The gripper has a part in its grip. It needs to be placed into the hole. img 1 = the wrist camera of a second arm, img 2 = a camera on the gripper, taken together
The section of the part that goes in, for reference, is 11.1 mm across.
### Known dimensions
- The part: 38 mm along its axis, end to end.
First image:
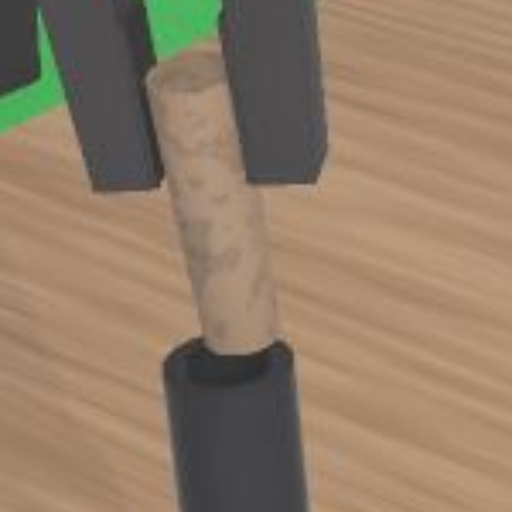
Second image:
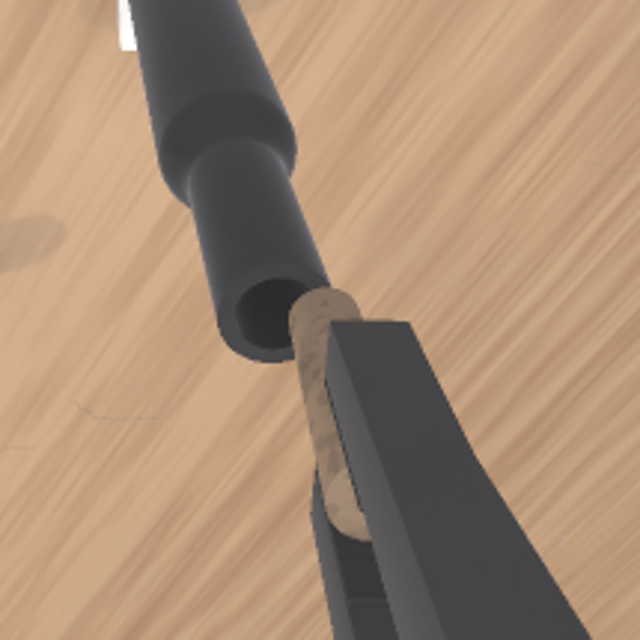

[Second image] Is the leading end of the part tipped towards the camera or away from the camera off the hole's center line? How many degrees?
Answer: Away, 4.4°
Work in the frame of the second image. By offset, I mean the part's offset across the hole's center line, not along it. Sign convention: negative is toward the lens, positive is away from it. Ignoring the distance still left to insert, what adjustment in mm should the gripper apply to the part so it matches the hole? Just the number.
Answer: -2.8
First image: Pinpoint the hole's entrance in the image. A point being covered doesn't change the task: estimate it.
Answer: (227, 363)
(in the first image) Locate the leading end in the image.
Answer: (242, 334)
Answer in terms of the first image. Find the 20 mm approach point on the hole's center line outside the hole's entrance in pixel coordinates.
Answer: (211, 221)
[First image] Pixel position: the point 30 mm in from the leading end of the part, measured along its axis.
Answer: (202, 129)
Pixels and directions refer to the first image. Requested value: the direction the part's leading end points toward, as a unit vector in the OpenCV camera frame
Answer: [0.18, 0.91, 0.38]
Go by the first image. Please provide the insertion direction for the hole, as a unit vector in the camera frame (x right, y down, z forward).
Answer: [0.11, 0.93, 0.35]
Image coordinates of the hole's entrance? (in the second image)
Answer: (277, 314)
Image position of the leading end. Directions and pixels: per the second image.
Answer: (324, 318)
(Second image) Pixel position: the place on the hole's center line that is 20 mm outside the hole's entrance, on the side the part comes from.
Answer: (305, 406)
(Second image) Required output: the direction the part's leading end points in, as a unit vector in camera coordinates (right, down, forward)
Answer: [0.01, -0.40, 0.92]
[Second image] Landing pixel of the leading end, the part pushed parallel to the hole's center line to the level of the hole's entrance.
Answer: (323, 316)
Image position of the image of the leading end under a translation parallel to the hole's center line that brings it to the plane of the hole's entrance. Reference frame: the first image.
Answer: (242, 337)
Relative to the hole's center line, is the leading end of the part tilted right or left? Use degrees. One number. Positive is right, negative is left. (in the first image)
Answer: 4.2
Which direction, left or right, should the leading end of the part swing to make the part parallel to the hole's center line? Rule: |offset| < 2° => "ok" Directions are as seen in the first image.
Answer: Left
